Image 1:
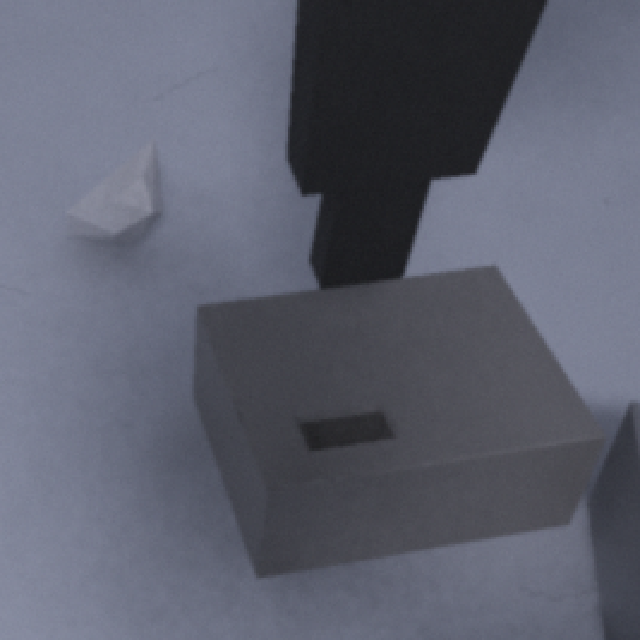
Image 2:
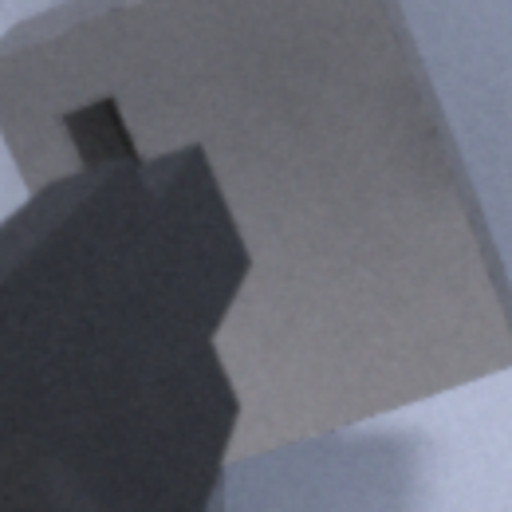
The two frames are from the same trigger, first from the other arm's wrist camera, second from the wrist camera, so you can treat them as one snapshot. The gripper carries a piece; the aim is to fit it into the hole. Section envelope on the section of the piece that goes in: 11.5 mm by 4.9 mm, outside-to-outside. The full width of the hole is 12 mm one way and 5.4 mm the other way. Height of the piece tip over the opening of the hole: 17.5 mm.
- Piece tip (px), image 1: (355, 271)
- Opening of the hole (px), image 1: (347, 427)
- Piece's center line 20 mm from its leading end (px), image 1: (386, 143)
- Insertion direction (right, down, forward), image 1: [-0.01, 0.62, 0.78]
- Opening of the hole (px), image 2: (110, 164)
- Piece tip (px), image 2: (200, 209)
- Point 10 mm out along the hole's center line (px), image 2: (91, 199)
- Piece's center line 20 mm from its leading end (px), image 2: (134, 315)
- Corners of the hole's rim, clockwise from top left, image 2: (59, 117), (111, 97), (161, 209), (109, 228)
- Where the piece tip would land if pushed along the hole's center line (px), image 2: (222, 145)
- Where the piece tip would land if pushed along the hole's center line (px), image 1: (338, 373)
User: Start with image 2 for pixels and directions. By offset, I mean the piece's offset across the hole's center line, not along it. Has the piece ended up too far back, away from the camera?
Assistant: No
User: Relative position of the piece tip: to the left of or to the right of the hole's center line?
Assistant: Right
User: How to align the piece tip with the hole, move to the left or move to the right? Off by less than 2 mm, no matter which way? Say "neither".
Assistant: Left
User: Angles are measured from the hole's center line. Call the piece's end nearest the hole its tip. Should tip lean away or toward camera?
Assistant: away
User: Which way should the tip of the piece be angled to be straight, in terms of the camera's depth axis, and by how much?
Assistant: Away from the camera, 5°
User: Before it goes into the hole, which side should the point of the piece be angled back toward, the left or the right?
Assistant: It should be angled back toward the left.
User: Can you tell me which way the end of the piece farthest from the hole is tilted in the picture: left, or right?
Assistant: Left
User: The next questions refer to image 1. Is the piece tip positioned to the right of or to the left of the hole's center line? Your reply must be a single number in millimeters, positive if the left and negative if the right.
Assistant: 2
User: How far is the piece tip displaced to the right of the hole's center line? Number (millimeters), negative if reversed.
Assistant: -2
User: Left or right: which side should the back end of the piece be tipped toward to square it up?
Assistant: Left
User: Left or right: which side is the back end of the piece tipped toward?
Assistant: Right
